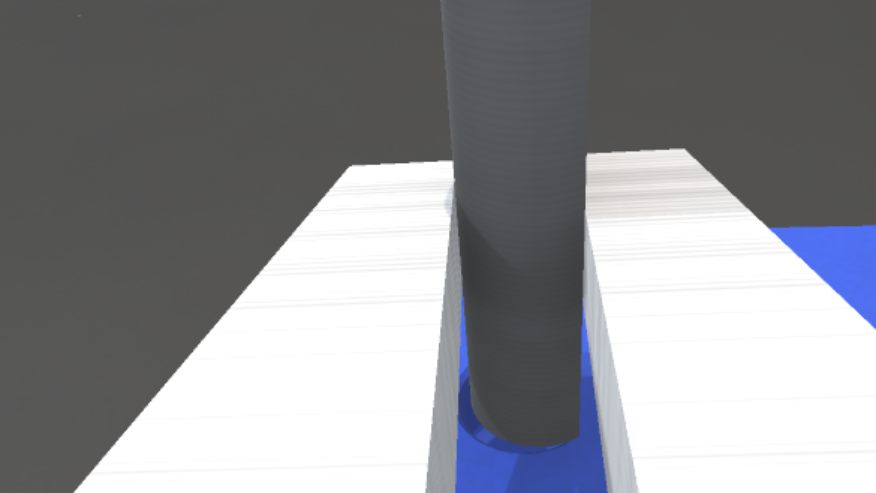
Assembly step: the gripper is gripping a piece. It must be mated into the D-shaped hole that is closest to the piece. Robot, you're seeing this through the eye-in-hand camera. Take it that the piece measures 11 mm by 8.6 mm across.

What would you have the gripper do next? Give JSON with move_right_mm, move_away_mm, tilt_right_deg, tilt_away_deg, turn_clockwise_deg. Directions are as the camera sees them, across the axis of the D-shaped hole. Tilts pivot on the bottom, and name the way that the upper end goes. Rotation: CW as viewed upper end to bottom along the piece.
{"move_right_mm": -1.0, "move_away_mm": 0.7, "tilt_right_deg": -1, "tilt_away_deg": -1, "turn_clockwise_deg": 2}
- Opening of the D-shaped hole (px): (524, 395)
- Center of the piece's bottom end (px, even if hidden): (536, 398)
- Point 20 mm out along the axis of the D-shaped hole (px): (514, 198)
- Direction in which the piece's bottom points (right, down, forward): [0.06, 0.84, 0.54]
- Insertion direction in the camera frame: [0.08, 0.82, 0.56]
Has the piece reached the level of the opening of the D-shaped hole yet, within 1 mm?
Yes
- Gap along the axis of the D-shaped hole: 0 mm
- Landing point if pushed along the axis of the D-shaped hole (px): (536, 401)
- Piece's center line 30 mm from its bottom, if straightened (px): (524, 67)
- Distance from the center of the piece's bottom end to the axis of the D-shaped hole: 1 mm
